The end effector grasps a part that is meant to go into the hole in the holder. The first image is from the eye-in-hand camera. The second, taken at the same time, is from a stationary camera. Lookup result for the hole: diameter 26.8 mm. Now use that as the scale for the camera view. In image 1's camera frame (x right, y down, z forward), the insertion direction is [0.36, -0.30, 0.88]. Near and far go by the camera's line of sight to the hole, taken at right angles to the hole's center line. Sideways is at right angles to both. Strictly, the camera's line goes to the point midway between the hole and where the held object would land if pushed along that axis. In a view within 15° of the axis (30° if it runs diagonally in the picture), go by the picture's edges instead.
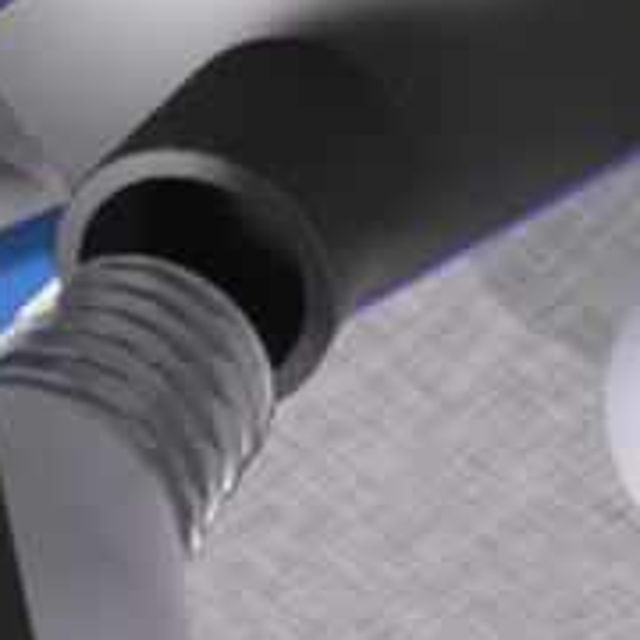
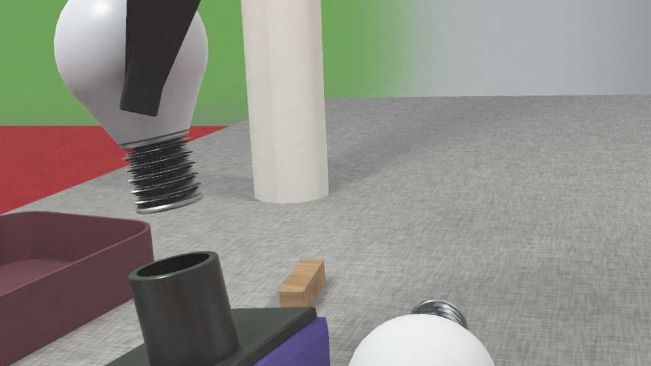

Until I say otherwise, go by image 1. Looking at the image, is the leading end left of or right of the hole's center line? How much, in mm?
2.2 mm right
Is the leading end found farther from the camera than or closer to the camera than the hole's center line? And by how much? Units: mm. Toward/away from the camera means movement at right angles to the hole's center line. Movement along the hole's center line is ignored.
4.8 mm closer
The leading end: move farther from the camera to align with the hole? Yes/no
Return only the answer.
yes
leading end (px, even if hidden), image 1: (153, 367)
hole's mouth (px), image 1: (189, 286)
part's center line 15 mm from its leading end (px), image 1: (89, 450)
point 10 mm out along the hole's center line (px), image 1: (154, 331)
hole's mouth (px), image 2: (173, 264)
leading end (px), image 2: (170, 205)
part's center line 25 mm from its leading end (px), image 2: (154, 138)
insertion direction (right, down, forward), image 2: [0.20, 0.97, 0.14]
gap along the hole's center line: 20.8 mm
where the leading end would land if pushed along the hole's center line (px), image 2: (183, 260)
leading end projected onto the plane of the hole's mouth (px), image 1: (227, 270)
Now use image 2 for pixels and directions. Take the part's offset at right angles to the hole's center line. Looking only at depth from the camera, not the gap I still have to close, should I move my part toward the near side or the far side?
Toward the near side.
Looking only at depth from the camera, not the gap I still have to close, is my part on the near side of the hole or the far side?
It's on the far side.
